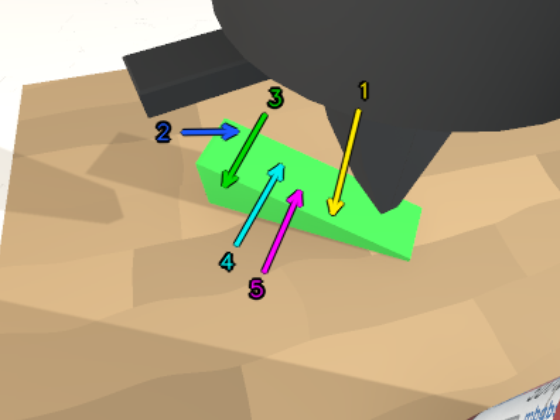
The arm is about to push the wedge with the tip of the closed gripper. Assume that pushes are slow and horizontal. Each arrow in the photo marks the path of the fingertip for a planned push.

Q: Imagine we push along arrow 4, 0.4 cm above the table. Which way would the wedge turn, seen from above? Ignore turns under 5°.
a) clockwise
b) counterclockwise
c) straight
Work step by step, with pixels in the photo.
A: The push goes from [236, 244] to [280, 166].
In the photo, it goes mostly up.
The center of mass is at [288, 187]. Projected to the push's height, it's at [288, 194].
The push's line passes left of the center of mass.
Pushing up, left of the center of mass, turns it clockwise.
Answer: a
